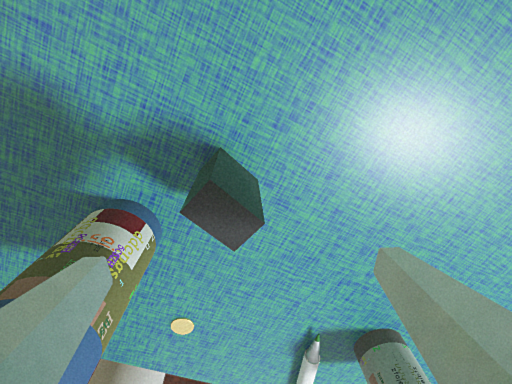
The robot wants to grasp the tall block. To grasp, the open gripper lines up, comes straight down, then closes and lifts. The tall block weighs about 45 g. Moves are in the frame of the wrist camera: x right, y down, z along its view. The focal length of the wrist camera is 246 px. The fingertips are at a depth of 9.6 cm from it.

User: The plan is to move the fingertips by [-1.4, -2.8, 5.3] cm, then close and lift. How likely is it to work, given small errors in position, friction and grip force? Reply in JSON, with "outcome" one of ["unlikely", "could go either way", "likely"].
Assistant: {"outcome": "likely"}

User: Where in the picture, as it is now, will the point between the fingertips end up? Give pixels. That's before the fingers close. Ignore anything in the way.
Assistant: [226, 192]

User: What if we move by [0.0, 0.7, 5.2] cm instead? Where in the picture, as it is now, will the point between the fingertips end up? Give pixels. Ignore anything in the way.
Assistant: [249, 250]

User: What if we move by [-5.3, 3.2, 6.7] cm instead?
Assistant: [170, 283]

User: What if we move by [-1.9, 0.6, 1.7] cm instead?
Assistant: [205, 266]

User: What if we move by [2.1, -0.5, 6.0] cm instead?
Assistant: [282, 228]
